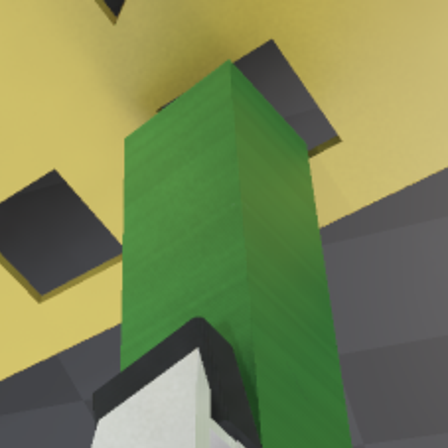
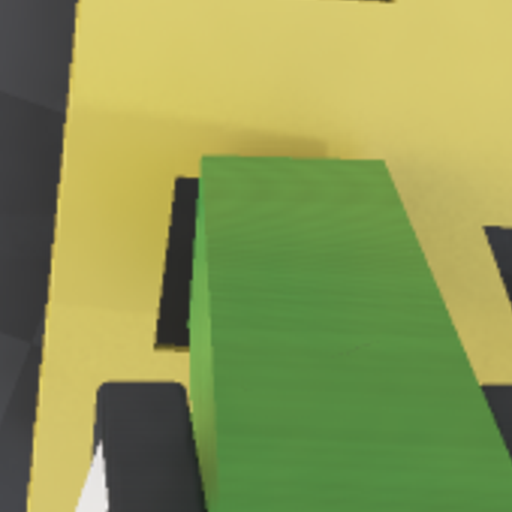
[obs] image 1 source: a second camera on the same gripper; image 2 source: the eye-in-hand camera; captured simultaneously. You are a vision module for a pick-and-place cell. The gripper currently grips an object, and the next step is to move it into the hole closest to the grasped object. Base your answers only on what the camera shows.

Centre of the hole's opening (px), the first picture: [248, 125]
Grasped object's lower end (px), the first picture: [214, 141]
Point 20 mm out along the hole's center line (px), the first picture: [240, 189]
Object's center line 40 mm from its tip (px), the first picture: [224, 287]
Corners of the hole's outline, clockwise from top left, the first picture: [155, 110], [272, 38], [342, 141], [227, 201]
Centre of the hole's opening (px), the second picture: [252, 271]
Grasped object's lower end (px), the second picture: [283, 243]
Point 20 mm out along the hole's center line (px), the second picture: [278, 311]
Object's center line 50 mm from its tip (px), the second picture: [310, 386]
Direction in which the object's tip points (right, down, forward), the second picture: [0.14, -0.46, 0.88]
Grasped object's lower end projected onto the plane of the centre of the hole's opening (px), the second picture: [278, 236]
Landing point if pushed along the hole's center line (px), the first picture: [216, 128]
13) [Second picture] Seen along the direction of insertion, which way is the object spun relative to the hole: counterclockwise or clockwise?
It's spun counterclockwise.
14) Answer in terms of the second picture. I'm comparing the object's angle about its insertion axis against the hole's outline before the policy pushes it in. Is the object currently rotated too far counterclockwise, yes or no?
Yes.
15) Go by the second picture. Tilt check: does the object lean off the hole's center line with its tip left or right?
Right
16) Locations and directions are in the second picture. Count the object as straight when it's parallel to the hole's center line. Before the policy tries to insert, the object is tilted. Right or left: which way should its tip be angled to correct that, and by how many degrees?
Left, 6.4 degrees
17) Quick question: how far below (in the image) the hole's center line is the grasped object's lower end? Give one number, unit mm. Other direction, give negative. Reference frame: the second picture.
-4.9
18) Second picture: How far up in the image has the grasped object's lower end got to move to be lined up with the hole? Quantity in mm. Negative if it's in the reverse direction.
-4.9
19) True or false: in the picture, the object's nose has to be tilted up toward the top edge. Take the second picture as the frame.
False
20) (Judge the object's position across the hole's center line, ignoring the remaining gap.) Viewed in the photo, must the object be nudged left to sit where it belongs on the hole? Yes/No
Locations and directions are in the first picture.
No
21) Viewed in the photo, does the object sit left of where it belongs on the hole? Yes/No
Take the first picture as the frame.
Yes
